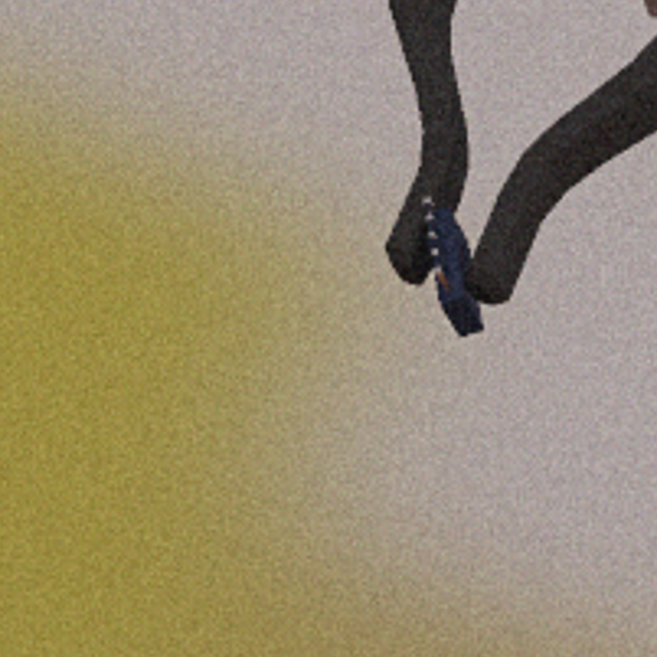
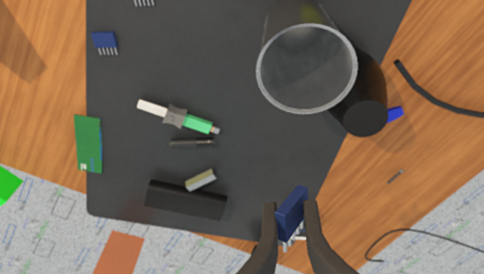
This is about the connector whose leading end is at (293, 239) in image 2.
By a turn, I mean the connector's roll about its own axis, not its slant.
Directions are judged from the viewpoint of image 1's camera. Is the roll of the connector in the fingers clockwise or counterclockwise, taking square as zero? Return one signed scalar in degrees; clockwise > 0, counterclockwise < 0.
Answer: -31.7
